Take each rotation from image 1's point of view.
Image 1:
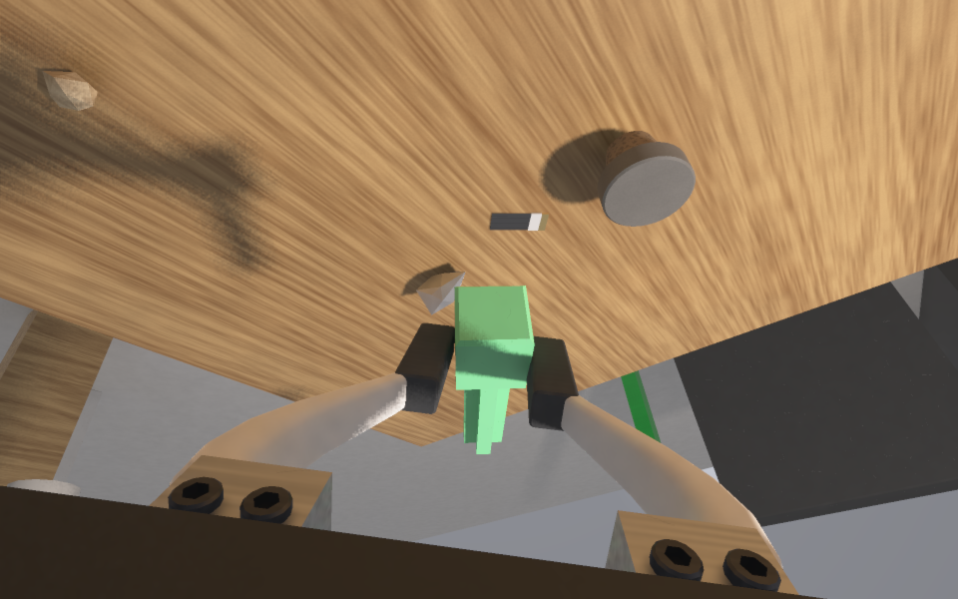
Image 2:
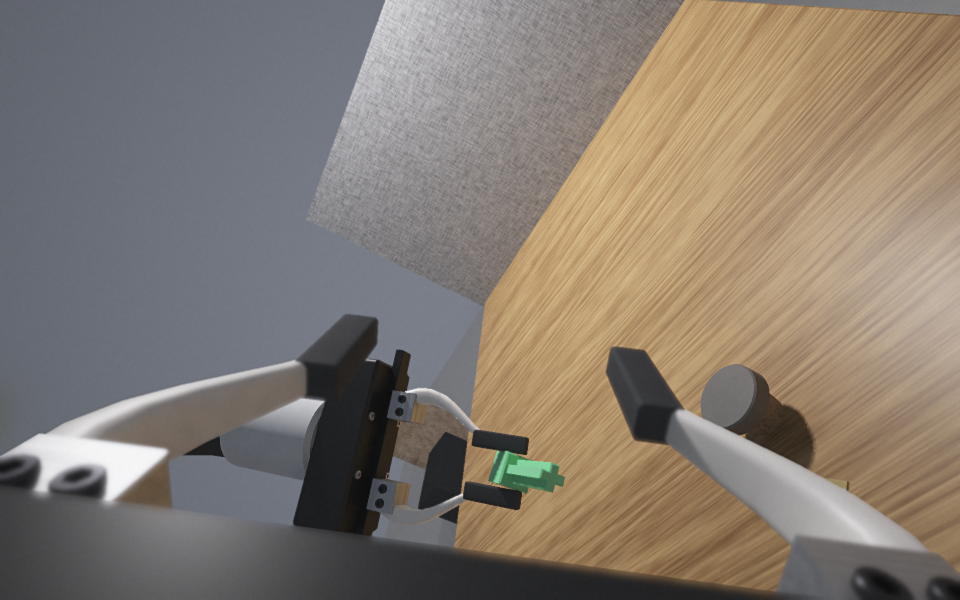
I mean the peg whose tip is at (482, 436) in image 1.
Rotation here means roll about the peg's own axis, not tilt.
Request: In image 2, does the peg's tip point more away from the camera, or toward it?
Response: toward
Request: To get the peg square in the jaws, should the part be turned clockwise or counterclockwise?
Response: clockwise
